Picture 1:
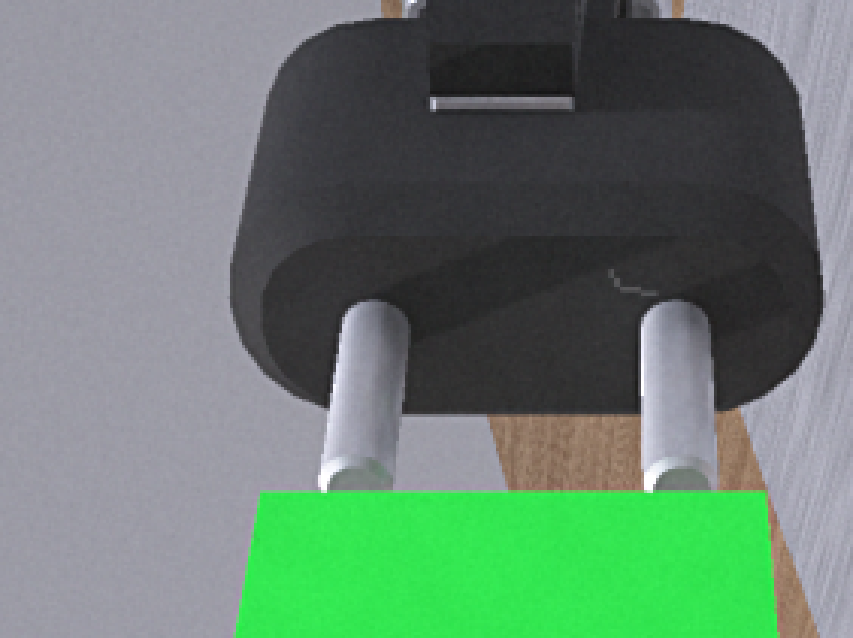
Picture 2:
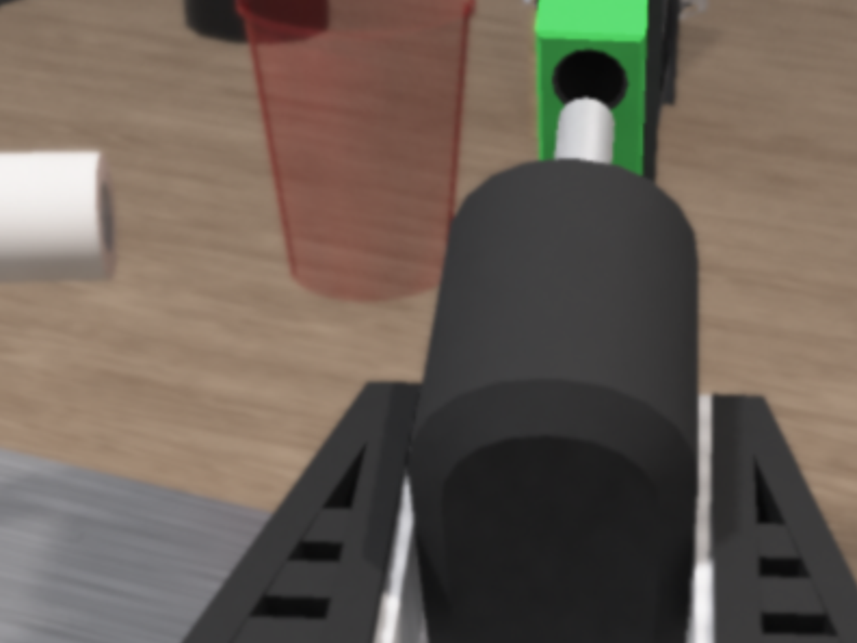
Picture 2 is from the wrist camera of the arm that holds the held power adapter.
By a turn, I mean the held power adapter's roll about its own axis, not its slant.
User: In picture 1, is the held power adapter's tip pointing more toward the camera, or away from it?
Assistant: toward

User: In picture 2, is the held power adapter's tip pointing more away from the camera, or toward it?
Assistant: away

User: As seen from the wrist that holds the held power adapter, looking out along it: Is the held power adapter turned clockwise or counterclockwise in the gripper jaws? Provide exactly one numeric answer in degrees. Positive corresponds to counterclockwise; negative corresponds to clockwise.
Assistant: 0
